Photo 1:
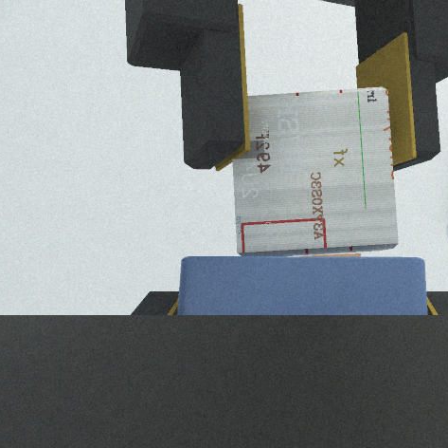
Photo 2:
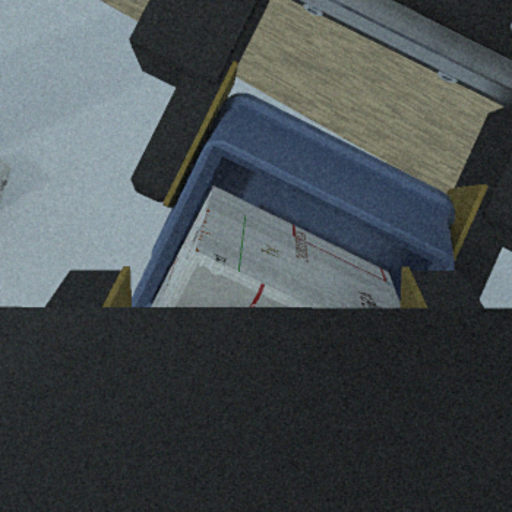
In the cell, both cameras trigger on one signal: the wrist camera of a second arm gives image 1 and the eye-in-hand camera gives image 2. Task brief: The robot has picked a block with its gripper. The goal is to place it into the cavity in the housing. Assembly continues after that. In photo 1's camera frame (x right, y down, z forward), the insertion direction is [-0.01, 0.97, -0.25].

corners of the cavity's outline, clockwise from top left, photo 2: (219, 160), (433, 267), (342, 405), (146, 309)

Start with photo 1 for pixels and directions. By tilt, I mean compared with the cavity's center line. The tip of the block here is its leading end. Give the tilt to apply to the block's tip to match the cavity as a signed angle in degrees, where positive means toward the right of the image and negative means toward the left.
-3.7°

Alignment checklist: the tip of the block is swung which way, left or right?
right
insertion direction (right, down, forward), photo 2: [0.13, -0.36, 0.92]
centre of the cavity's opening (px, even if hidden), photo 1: (304, 273)
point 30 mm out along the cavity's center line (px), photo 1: (305, 149)
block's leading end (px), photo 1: (318, 253)
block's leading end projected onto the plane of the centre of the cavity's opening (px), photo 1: (317, 273)
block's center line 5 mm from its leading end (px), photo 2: (266, 303)

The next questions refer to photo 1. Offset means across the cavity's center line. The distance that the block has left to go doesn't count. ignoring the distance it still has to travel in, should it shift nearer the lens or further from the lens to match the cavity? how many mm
further from the lens, 0.8 mm

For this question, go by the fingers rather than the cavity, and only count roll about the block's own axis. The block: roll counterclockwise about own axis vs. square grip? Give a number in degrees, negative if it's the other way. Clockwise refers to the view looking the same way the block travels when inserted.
-27.0

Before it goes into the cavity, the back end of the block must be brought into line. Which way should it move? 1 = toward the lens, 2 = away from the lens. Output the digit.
2

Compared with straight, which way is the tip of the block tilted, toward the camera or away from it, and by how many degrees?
Away from the camera, 11.0°
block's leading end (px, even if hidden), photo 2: (267, 291)
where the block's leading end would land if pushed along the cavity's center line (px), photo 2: (270, 278)
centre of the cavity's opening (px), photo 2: (284, 289)

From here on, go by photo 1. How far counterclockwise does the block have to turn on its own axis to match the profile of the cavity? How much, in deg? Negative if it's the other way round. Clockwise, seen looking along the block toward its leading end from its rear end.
+1.0
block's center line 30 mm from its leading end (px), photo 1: (310, 122)
